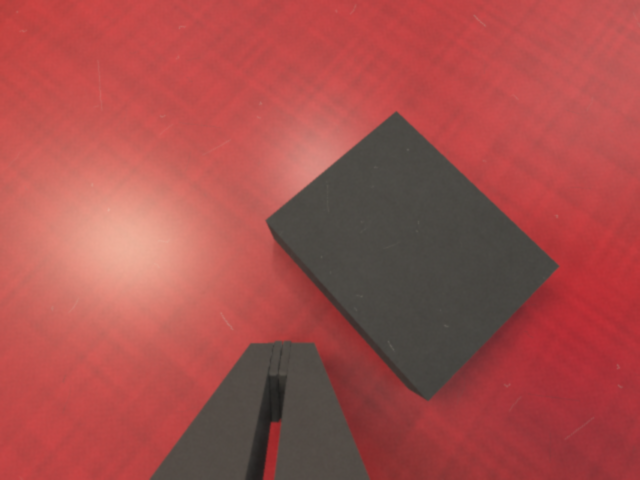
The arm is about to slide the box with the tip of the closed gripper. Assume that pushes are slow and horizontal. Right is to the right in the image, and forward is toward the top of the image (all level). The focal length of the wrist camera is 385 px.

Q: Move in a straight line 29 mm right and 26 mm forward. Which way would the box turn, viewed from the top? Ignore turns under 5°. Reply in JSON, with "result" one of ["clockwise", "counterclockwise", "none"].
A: {"result": "none"}

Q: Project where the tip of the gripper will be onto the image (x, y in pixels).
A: [377, 275]

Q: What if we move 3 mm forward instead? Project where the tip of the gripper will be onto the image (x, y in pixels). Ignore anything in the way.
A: [284, 351]

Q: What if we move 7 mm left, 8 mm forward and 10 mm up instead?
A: [256, 335]

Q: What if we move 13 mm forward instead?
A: [284, 318]
